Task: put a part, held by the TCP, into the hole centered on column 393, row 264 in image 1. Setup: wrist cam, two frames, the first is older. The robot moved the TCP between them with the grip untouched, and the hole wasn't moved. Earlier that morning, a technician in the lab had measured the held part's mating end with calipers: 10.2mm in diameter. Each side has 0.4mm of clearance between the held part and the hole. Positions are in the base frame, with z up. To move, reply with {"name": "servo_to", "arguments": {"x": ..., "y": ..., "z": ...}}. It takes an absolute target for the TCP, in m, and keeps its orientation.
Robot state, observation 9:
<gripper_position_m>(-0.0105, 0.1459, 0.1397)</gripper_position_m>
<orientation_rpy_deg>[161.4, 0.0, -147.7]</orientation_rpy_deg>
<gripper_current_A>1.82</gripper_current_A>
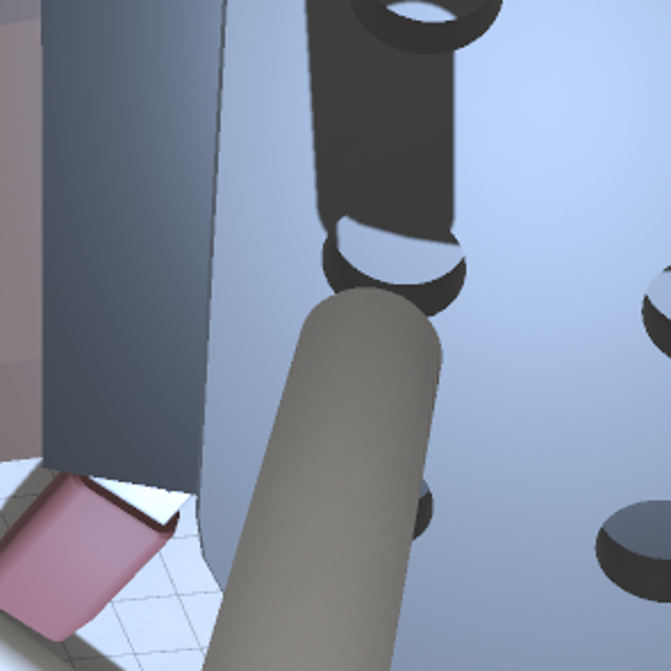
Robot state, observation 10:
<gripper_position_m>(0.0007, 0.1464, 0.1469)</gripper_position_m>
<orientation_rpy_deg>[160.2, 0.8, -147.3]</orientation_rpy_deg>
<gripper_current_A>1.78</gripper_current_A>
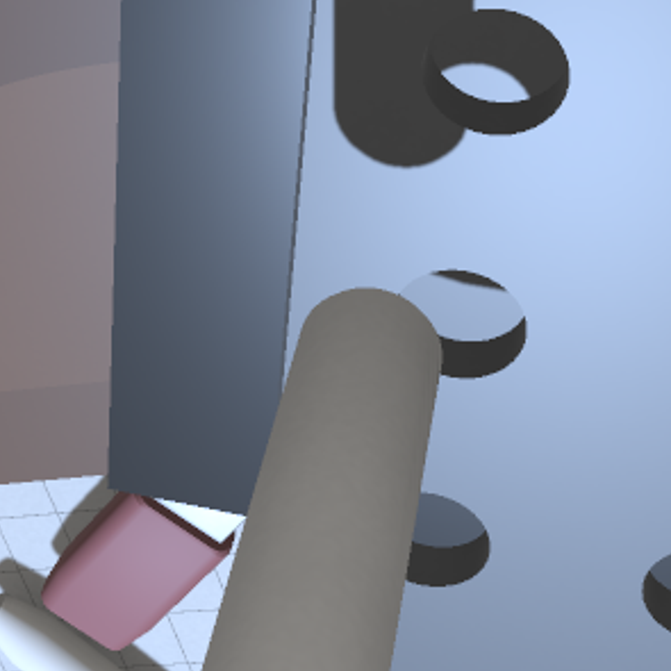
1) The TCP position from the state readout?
(0.0007, 0.1464, 0.1469)
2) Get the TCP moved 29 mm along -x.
{"name": "servo_to", "arguments": {"x": -0.0283, "y": 0.1464, "z": 0.1469}}
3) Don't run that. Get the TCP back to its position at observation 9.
{"name": "servo_to", "arguments": {"x": -0.0105, "y": 0.1459, "z": 0.1397}}
